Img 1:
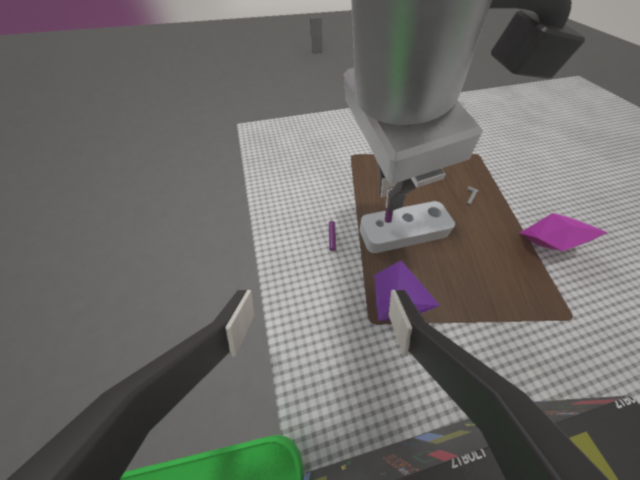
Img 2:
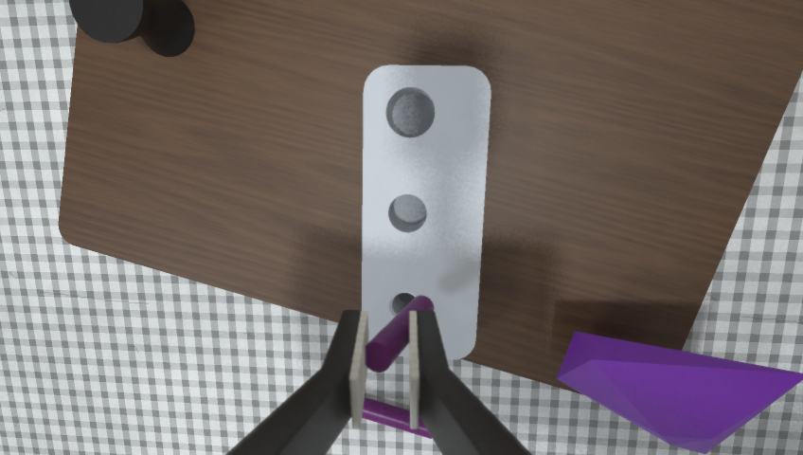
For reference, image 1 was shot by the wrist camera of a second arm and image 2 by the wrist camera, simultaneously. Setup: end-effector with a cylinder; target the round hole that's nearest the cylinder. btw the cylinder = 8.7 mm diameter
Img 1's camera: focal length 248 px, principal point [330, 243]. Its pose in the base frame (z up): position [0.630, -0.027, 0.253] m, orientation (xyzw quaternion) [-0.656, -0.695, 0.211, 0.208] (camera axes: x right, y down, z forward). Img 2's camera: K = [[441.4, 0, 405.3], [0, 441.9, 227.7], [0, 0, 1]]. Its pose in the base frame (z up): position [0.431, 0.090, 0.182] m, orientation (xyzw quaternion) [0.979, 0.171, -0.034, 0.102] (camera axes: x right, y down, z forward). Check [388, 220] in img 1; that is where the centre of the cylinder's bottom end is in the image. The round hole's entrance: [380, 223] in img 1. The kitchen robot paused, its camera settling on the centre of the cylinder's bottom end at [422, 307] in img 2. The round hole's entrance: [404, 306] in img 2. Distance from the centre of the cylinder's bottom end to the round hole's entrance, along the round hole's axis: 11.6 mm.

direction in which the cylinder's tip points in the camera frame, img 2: [0.34, -0.17, 0.93]
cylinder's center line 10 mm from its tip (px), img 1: [389, 213]
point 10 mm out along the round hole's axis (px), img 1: [381, 217]

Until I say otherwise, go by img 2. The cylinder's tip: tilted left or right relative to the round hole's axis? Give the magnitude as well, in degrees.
14 degrees right

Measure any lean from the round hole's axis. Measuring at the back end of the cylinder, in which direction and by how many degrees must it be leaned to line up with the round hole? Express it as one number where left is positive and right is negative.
-14°
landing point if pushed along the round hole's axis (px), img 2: [424, 296]
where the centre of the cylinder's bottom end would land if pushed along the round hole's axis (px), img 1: [386, 227]
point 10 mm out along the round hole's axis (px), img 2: [402, 316]

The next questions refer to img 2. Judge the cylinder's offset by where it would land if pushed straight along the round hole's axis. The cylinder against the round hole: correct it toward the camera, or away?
away

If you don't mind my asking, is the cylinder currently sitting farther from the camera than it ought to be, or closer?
closer
